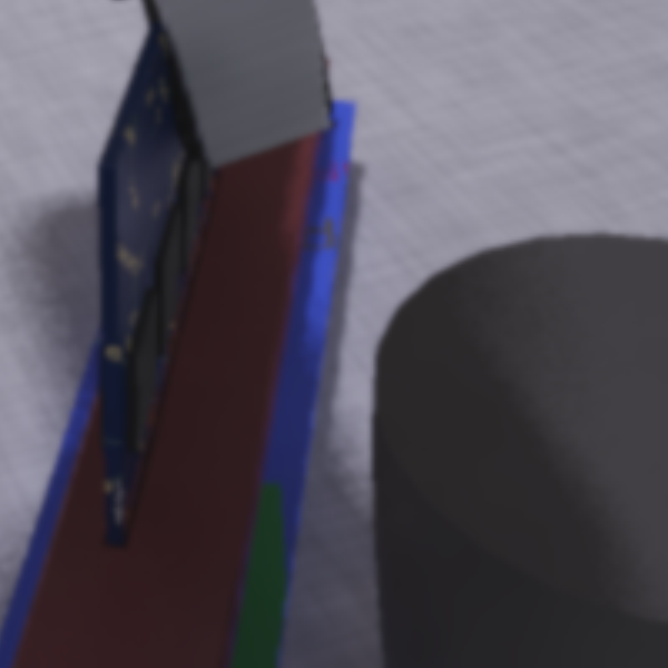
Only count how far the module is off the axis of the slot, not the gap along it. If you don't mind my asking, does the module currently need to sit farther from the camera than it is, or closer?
farther
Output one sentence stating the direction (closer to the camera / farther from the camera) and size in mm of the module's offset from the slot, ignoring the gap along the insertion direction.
The module is 1 mm closer to the camera.
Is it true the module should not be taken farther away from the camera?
No
